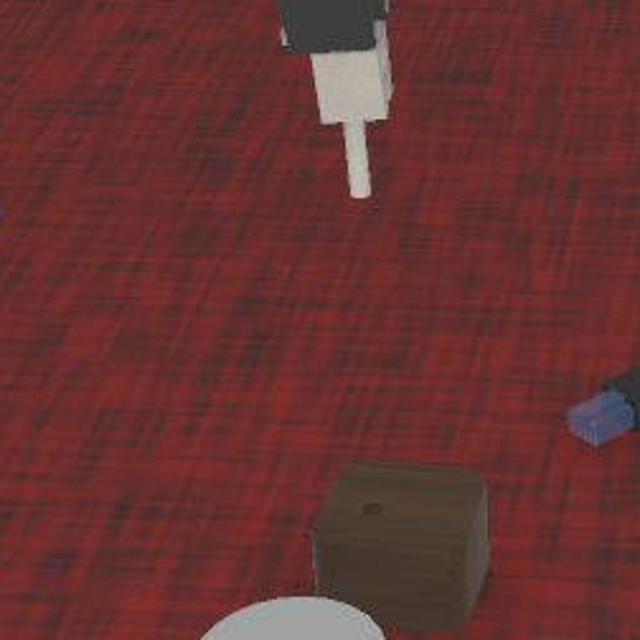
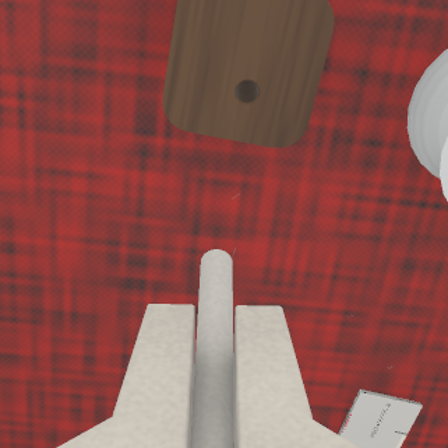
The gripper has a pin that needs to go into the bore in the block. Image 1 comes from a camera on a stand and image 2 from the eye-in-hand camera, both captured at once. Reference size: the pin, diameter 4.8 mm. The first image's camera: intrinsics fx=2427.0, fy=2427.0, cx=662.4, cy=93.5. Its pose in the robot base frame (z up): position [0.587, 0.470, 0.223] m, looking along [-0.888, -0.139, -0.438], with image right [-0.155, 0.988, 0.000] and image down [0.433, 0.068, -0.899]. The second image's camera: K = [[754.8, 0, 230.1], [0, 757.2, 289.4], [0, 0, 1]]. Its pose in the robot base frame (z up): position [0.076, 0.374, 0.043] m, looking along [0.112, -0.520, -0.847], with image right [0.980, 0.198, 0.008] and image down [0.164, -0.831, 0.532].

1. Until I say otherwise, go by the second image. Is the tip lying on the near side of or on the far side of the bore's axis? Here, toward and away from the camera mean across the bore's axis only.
Near side
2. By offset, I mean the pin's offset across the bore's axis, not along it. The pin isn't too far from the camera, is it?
No, it isn't.
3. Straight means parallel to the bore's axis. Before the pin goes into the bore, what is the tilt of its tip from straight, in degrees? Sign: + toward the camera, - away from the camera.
+2°
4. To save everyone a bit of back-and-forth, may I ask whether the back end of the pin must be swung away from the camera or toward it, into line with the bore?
Toward
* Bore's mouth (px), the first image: (372, 507)
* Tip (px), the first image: (360, 193)
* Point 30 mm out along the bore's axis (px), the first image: (366, 409)
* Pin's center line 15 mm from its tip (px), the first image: (355, 138)
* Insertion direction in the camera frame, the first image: [0.00, 0.90, 0.44]
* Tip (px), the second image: (216, 262)
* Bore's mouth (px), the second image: (247, 92)
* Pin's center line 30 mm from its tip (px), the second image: (213, 397)
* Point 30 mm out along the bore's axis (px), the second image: (251, 135)
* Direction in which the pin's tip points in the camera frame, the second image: [0.00, -0.56, 0.83]
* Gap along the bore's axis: 87.4 mm
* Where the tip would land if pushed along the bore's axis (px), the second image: (219, 87)
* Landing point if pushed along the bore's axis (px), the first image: (379, 491)
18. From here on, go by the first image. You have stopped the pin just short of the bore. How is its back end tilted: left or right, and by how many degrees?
Left, 2°
